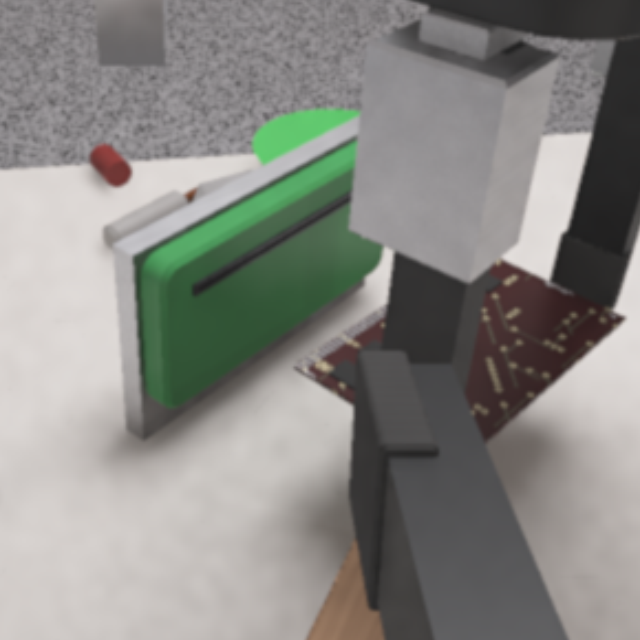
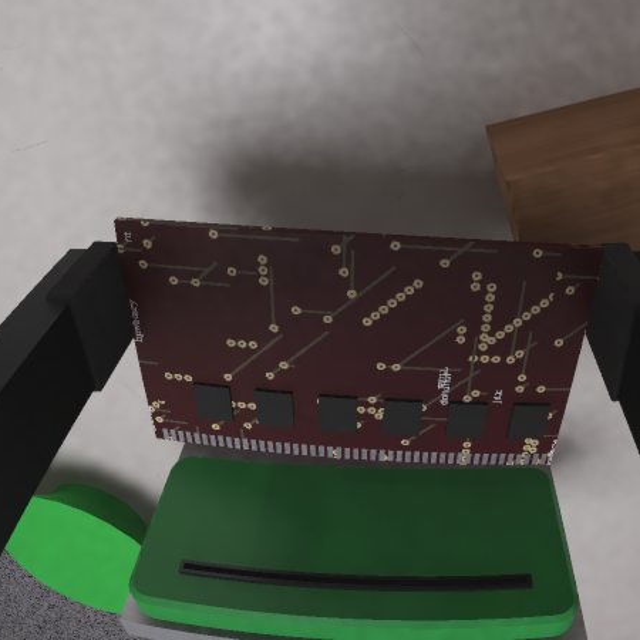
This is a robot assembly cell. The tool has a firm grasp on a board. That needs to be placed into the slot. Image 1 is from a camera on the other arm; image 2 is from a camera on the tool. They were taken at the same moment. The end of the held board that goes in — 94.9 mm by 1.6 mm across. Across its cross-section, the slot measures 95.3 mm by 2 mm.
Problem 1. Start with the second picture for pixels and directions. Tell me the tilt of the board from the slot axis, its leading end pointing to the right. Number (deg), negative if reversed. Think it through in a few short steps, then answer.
Leading end at (349, 457)
50 mm back along its center line: (352, 273)
If it were straight, that would be at (340, 273)
The difference has a component of 12.1 px to the right
At about 5.25 px/mm, that's 12.1 / 5.25 = 2.3 mm
Its tail end leans asin(2.3 / 50) = 3° that way, so its leading end points to the left
Answer: -3
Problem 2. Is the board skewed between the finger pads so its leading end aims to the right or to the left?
left
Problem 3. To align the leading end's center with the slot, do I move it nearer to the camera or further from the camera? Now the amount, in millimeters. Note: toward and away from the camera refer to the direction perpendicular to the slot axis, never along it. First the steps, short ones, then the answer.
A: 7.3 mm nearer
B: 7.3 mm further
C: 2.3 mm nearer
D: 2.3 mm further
The second picture: leading end at (349, 457), slot at (352, 581)
The first picture: leading end at (391, 301), slot at (293, 232)
Let g be the gap along the axis, d the offset away from the second picture's camera, and s the offset to the right in the second picture
s ≈ 1.9 mm
In the second picture it looks 29.4 mm out along the axis: 0.54 g + 0.84 d - 0.01 s = 29.4
In the first picture it looks 38.7 mm out along the axis: 0.85 g + 0.37 d - 0.36 s = 38.7
Solving: g = 43.2 mm, d = 7.3 mm
Answer: A
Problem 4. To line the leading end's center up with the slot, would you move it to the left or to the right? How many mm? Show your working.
Leading end at (349, 457), slot at (352, 581)
Gap along the axis ≈ 42.7 mm
Pushed straight in, it lands at (357, 558)
Its miss has a component of 6.8 px to the right
Scale that way ≈ 3.64 px/mm
Offset = 6.8 / 3.64 = 1.9 mm
Answer: left, 1.9 mm
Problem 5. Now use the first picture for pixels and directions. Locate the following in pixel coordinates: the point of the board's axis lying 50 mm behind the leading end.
(524, 373)
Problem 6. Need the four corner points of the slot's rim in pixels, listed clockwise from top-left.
(202, 284), (371, 183), (371, 188), (202, 290)
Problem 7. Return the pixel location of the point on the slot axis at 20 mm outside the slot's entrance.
(339, 254)
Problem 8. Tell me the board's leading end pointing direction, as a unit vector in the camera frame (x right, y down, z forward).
[-0.71, -0.43, 0.56]
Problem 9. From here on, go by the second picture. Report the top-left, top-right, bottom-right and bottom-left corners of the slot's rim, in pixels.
(191, 563), (519, 577), (520, 583), (189, 569)
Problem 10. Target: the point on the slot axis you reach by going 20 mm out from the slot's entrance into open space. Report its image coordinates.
(348, 539)
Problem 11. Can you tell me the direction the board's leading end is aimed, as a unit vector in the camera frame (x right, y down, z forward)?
[-0.06, 0.91, 0.41]
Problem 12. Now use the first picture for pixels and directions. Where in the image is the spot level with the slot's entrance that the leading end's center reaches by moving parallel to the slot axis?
(291, 252)
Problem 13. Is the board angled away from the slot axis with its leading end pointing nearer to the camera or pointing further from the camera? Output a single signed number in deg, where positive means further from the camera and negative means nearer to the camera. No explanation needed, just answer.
+2
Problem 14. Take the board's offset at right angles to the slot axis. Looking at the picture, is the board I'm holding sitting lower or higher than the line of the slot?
lower
